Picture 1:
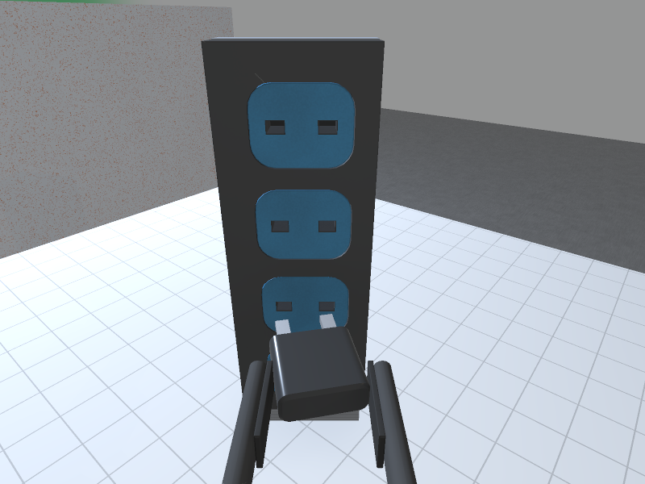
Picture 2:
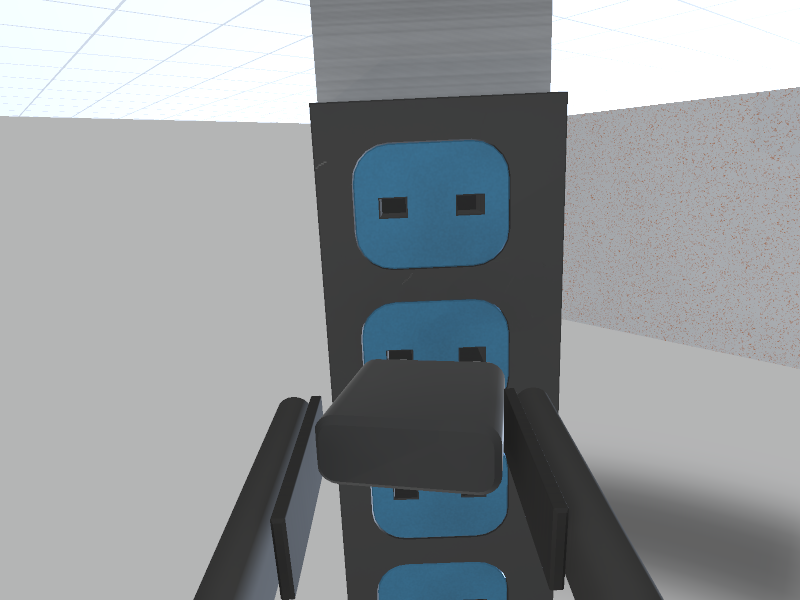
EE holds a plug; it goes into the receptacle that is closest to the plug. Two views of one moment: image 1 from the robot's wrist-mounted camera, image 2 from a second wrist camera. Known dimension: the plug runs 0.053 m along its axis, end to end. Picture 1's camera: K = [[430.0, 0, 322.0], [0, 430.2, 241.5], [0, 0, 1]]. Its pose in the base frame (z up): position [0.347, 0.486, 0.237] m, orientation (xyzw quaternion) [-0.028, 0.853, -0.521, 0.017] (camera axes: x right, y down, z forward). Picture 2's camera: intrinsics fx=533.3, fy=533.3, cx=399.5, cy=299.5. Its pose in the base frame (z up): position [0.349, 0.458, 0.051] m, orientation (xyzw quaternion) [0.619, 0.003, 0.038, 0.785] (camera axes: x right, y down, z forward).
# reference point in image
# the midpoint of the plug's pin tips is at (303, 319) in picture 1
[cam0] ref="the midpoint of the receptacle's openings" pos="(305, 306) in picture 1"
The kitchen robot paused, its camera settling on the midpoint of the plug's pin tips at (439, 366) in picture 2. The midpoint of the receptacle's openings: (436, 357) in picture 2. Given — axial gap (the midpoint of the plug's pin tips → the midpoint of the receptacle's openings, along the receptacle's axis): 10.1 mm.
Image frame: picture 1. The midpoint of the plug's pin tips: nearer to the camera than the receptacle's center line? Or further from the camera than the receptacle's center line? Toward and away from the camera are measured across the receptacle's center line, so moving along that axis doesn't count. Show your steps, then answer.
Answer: Picture 1: tip at (303, 319), receptacle at (305, 306)
Picture 2: tip at (439, 366), receptacle at (436, 357)
Let g be the gap along the axis, d the offset away from picture 1's camera, and s the offset to the right in picture 1
s ≈ -0.4 mm
In picture 1 it looks 6.6 mm out along the axis: 0.58 g + 0.81 d = 6.6
In picture 2 it looks 2.7 mm out along the axis: 0.34 g - 0.92 d - 0.21 s = 2.7
Solving: g = 10.1 mm, d = 0.9 mm
=> Further
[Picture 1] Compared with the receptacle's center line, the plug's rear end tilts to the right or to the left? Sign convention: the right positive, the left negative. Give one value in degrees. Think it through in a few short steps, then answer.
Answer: Tip at (303, 319)
50 mm back along its center line: (324, 399)
If it were straight, that would be at (298, 399)
The difference has a component of 25.7 px to the right
At about 2.54 px/mm, that's 25.7 / 2.54 = 10.1 mm
Its rear end leans asin(10.1 / 50) = 12° that way, so its tip points to the left
=> 12
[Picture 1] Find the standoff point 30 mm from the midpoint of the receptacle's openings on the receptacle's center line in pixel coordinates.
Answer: (303, 345)
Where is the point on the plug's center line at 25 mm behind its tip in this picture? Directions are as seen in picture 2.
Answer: (426, 401)
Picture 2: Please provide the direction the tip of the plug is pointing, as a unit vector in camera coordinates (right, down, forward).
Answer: [0.20, -0.21, 0.96]
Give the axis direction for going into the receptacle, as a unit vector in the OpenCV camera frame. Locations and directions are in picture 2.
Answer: [0.00, -0.23, 0.97]
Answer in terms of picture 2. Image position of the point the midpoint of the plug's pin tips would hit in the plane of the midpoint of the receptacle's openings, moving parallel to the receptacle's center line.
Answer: (437, 354)
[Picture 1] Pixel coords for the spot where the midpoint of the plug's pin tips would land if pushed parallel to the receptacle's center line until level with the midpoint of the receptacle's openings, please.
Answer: (304, 307)
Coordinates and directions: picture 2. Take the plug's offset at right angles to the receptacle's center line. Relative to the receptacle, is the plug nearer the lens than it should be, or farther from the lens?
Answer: Nearer
